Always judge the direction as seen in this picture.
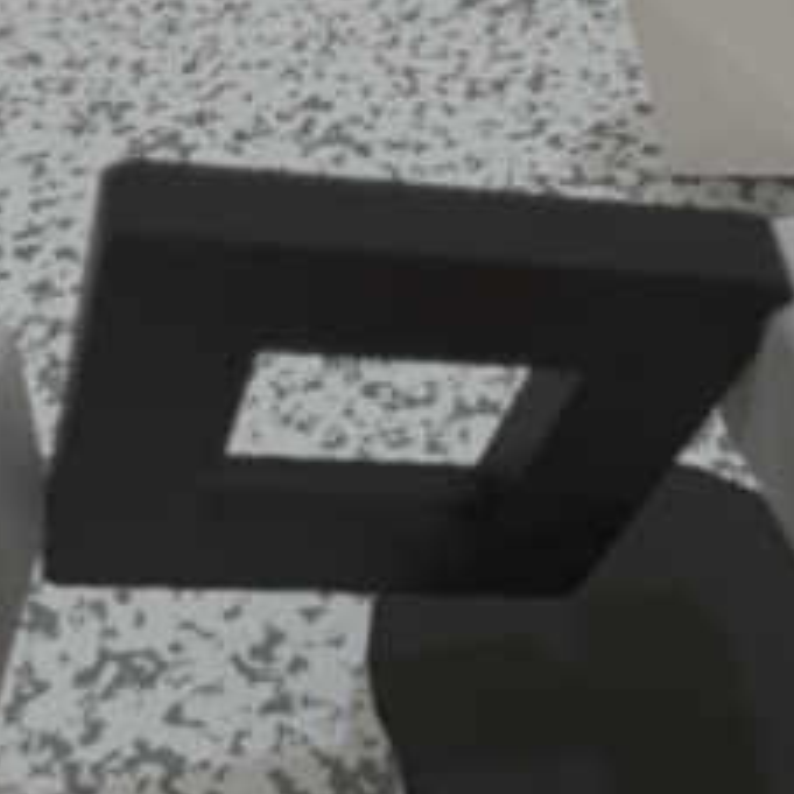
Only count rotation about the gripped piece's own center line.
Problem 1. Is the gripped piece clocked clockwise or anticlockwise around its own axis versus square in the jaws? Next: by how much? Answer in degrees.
18° clockwise

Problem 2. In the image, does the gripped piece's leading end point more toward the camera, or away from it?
away
